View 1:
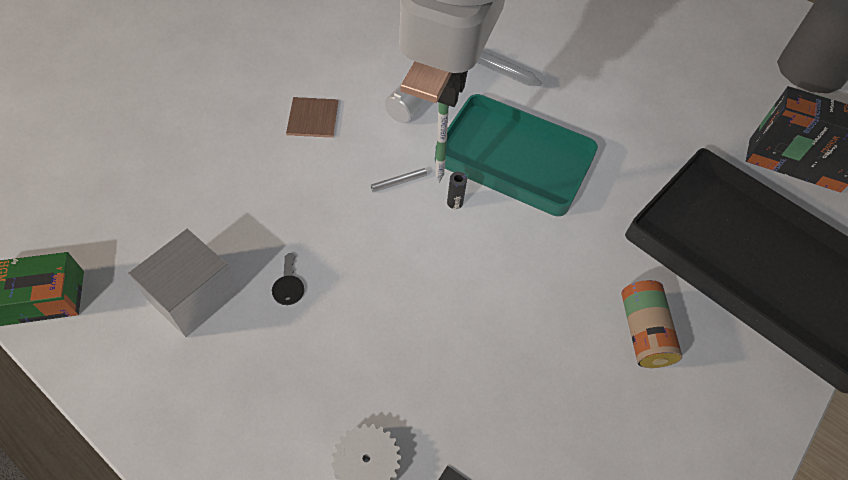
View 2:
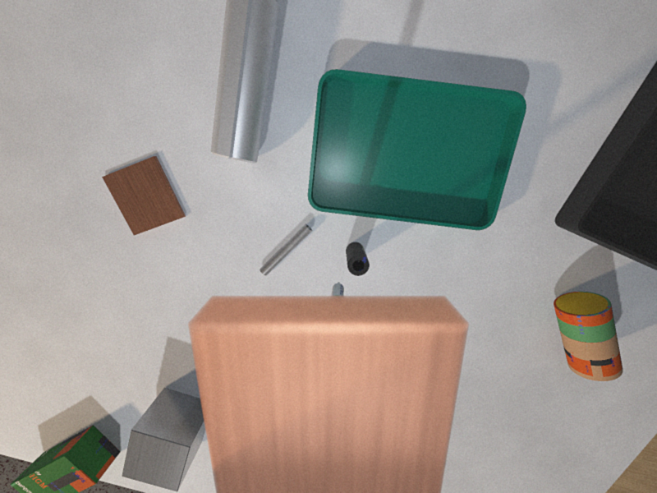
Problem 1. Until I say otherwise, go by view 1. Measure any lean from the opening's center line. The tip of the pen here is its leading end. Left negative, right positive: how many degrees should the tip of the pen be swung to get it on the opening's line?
-2°
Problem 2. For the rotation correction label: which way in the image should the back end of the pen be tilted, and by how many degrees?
Right, 2°
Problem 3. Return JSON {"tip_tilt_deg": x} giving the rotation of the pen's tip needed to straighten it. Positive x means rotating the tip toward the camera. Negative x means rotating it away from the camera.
{"tip_tilt_deg": -3}
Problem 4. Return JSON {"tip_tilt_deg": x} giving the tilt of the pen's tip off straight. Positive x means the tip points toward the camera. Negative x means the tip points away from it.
{"tip_tilt_deg": 3}
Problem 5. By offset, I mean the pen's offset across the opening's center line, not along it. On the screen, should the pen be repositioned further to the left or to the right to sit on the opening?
It should be repositioned further to the right.
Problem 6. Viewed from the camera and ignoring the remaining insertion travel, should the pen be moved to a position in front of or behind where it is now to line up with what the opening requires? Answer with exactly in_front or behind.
behind
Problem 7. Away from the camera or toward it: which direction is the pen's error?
Toward the camera.
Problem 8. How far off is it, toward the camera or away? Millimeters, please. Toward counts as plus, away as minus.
+8.4 mm
